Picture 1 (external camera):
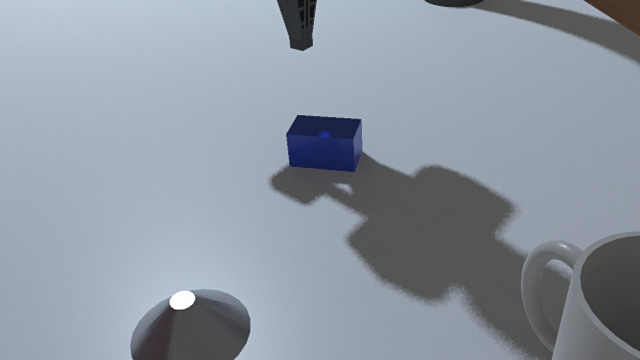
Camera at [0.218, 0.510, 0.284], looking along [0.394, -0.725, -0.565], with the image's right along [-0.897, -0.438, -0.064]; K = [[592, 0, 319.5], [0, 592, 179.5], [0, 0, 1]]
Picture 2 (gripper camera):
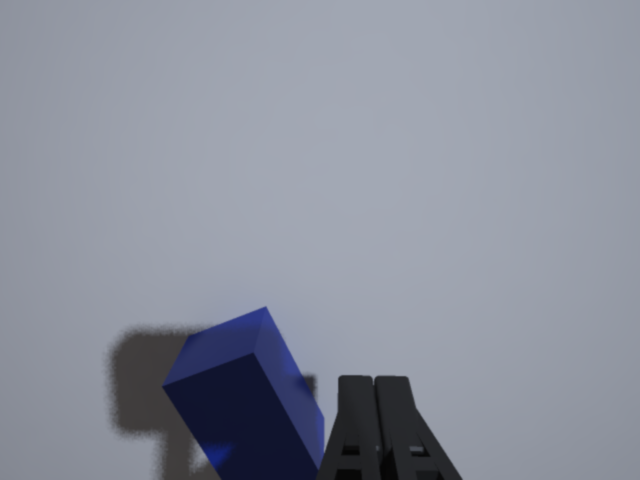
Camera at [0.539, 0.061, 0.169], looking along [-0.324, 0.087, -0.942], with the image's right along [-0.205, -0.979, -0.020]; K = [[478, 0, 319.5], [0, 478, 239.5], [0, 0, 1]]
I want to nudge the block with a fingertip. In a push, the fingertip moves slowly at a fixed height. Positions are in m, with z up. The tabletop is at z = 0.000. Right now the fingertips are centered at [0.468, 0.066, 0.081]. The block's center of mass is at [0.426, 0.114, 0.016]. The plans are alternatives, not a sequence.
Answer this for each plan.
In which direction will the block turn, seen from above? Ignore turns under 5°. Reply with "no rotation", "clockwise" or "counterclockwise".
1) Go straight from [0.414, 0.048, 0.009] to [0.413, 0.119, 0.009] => clockwise
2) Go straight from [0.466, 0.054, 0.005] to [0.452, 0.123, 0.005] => counterclockwise
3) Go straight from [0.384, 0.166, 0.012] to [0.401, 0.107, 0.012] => counterclockwise
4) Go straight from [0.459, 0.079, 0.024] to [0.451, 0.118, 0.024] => counterclockwise
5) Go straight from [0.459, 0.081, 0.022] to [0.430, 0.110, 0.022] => counterclockwise
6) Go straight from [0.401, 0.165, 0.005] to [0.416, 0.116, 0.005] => counterclockwise
